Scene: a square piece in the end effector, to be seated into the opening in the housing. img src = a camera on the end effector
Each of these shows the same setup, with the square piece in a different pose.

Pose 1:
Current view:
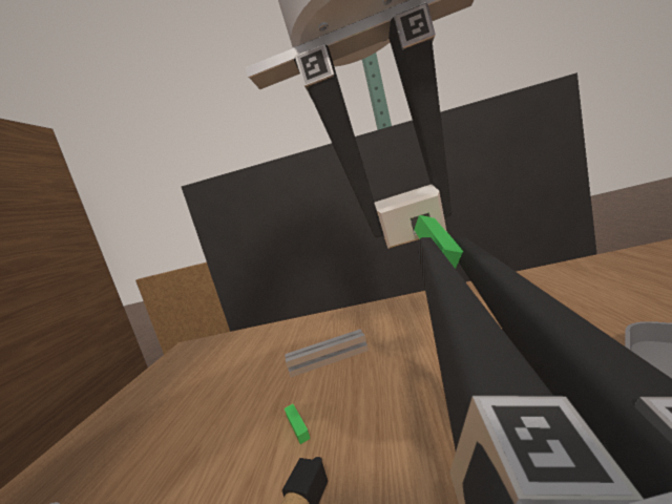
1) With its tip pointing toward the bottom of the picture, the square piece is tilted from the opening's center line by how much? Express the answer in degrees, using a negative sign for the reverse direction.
0
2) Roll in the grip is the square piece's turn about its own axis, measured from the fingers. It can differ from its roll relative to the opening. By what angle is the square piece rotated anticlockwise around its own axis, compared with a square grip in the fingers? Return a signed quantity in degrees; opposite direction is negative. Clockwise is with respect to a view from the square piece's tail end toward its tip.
-12
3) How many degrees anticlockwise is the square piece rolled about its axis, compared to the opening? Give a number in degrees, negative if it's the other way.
-30
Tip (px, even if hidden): [424, 223]

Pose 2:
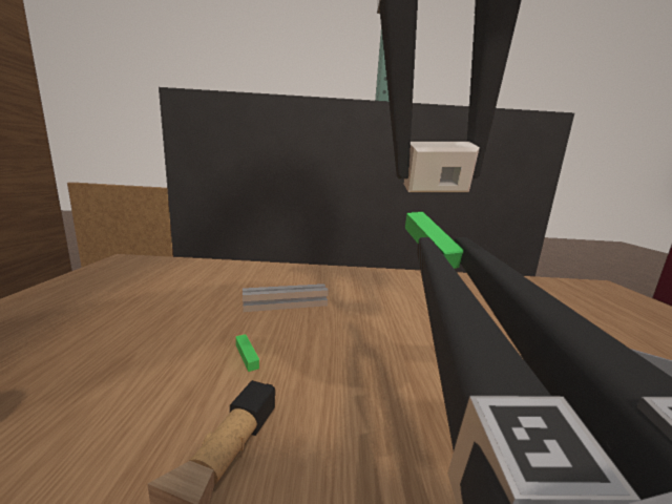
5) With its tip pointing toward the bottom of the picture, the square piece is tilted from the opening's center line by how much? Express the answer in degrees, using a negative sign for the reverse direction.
0
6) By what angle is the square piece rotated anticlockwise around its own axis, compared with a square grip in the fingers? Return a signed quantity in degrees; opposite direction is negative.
0
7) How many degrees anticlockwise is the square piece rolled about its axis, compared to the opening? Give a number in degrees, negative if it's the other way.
0
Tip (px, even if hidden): [413, 219]

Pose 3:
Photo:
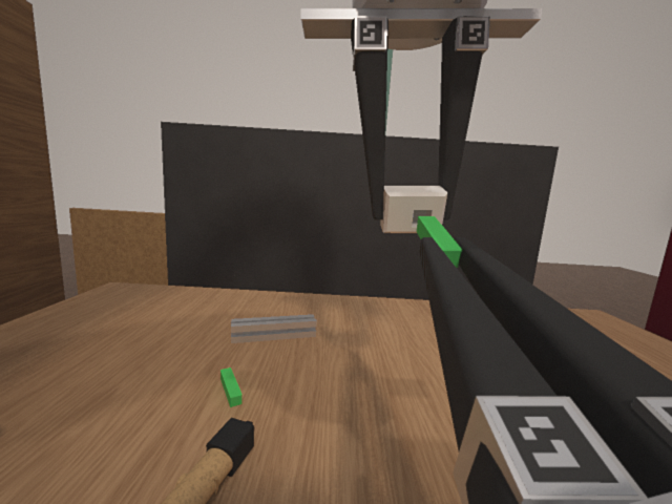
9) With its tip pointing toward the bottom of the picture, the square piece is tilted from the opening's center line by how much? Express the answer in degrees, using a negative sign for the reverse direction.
0
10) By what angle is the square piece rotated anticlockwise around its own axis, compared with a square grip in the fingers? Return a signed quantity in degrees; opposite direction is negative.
0
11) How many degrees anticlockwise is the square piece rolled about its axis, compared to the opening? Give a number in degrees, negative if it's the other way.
0
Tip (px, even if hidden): [425, 223]

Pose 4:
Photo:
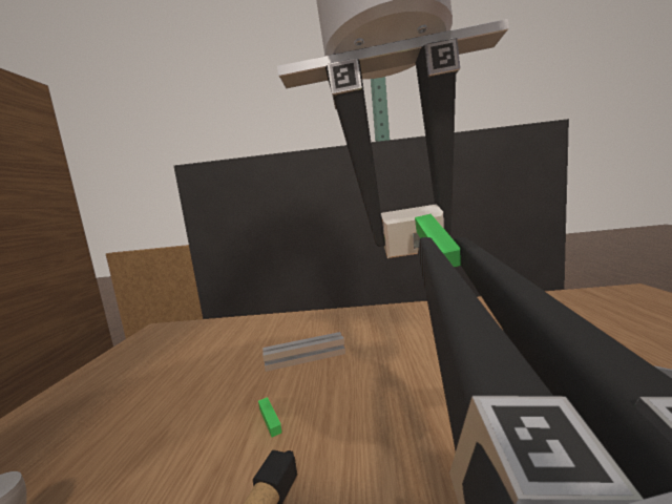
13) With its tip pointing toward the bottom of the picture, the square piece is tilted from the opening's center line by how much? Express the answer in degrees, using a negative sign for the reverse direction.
-2
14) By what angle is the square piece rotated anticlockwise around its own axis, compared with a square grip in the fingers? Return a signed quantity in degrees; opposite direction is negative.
13
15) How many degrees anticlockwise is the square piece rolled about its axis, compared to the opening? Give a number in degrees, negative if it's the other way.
4
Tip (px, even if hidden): [423, 222]

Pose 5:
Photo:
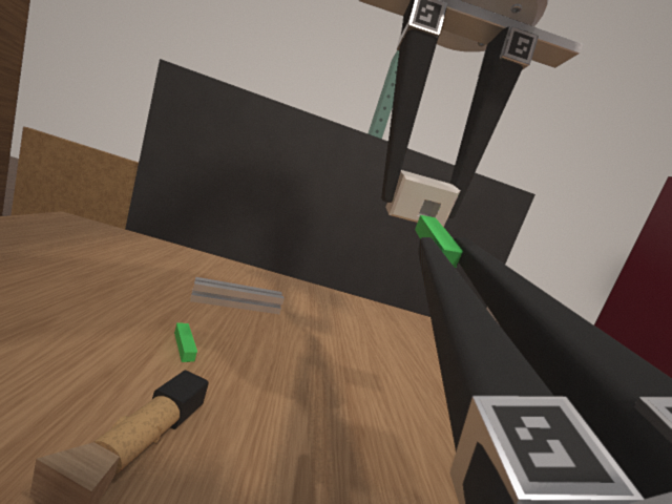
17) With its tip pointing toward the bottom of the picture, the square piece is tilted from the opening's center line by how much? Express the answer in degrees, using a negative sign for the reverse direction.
0
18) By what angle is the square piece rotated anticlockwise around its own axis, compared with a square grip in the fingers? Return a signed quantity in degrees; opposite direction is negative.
-11
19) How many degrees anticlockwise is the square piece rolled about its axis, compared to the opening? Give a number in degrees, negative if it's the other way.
4
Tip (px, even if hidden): [425, 223]

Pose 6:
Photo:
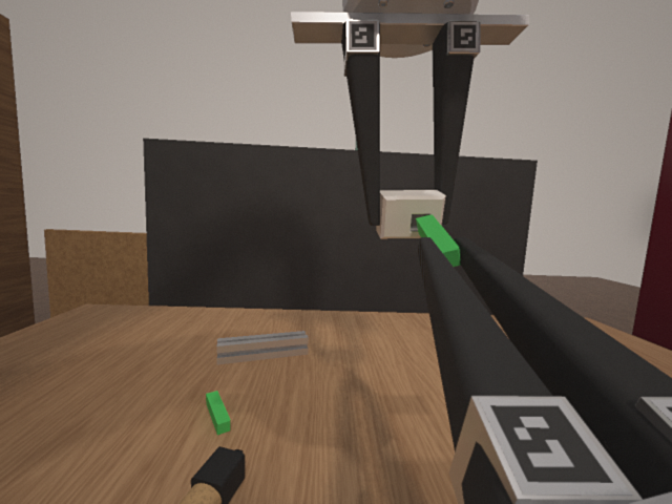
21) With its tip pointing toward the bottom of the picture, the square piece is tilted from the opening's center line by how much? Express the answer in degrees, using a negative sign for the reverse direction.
-3
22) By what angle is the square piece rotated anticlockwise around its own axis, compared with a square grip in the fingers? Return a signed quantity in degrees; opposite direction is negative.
15
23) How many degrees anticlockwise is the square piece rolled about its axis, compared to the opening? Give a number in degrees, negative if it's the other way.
15
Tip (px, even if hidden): [425, 223]

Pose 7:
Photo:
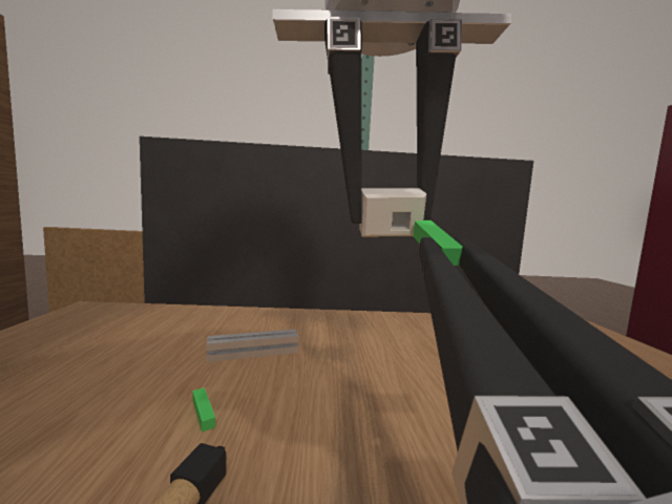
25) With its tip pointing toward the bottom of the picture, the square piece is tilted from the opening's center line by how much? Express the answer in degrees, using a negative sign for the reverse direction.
2
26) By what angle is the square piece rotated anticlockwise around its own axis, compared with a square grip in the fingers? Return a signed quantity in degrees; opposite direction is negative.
0
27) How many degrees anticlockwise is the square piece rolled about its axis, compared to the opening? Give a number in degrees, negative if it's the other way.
0
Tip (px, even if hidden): [421, 228]

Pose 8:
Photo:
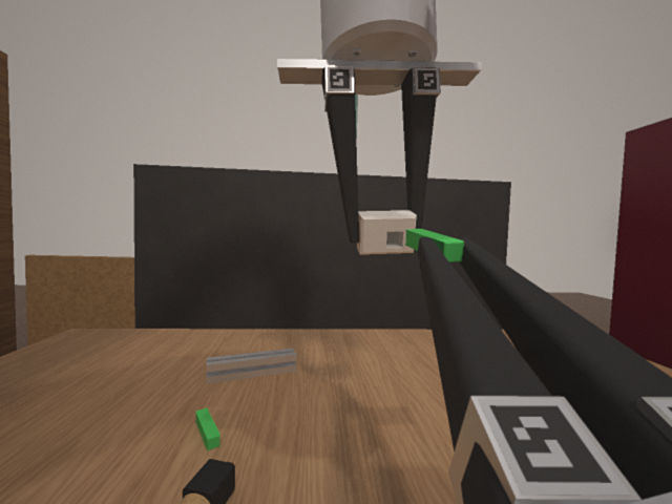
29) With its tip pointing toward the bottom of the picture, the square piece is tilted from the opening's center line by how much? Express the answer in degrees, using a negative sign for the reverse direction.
7
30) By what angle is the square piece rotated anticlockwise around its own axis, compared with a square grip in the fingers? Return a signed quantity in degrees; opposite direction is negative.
1
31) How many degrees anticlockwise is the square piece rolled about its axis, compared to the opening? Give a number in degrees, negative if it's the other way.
0
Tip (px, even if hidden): [412, 236]
